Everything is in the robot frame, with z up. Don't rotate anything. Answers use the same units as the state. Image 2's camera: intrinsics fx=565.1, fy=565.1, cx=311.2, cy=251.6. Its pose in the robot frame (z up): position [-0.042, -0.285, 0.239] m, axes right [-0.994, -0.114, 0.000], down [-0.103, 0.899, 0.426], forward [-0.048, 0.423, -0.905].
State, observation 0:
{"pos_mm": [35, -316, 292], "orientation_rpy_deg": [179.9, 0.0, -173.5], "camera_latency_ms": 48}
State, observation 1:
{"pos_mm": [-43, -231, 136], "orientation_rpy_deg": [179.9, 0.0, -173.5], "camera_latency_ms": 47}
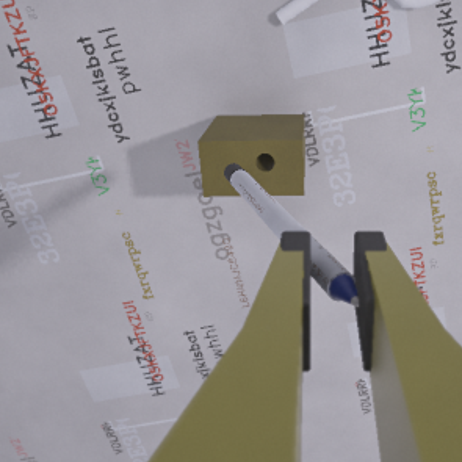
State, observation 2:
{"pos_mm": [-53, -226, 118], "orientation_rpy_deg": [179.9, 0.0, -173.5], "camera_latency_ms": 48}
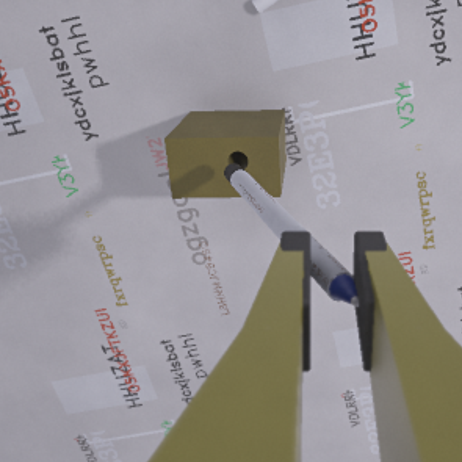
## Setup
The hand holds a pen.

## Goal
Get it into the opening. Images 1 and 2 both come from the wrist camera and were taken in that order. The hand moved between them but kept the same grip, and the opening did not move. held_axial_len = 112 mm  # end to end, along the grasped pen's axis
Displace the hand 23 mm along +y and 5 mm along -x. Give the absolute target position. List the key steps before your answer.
Now at [-53, -226, 118]
Move by [-5, 23, 0]
x: -53 - 5 = -58
y: -226 + 23 = -203
z: 118 + 0 = 118
Answer: [-58, -203, 118]

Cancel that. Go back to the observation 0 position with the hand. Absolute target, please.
[35, -316, 292]
